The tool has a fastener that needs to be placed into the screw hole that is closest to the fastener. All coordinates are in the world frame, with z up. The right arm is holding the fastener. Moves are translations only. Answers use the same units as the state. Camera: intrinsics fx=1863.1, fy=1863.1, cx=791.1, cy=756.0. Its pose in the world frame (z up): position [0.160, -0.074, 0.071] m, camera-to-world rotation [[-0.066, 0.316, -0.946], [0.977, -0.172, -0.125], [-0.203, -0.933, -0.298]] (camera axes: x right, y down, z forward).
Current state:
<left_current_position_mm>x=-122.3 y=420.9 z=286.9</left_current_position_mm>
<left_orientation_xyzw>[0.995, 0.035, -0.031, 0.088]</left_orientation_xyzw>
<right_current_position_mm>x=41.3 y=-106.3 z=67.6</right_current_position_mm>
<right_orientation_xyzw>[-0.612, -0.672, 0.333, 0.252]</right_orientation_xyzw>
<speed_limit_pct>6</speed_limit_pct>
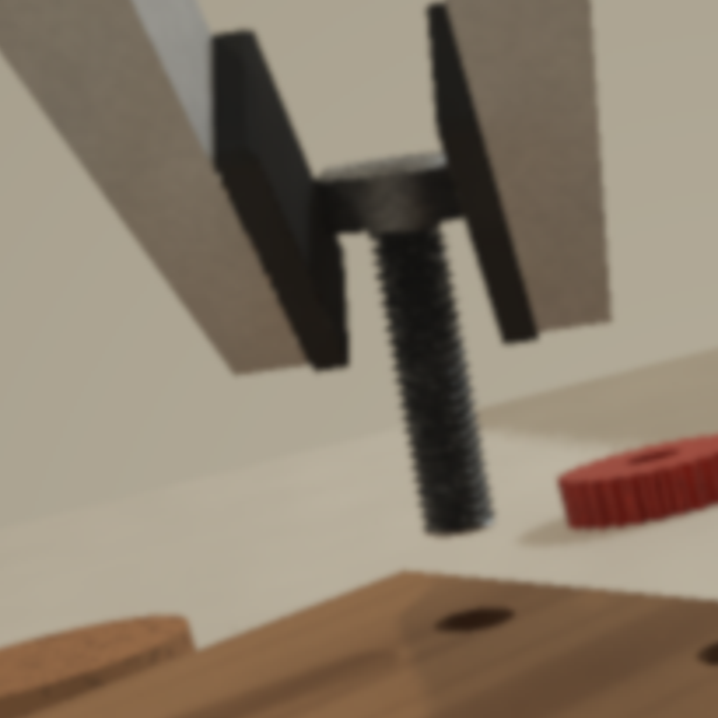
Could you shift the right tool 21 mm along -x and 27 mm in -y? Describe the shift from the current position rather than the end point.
x=-21.0 y=-27.0 z=0.0
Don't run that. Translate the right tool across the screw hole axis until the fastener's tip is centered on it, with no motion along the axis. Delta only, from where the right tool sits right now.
x=-0.7 y=-0.4 z=0.1
